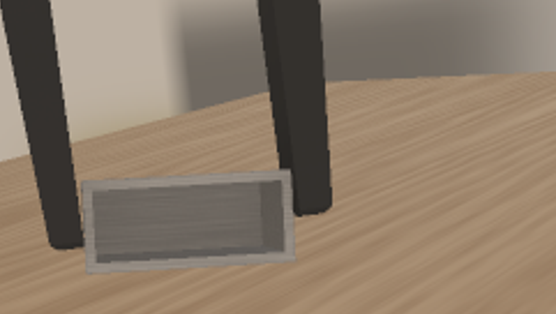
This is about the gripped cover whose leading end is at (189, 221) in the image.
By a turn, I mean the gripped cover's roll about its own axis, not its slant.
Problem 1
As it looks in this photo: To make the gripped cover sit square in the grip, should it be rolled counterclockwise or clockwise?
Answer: Counterclockwise
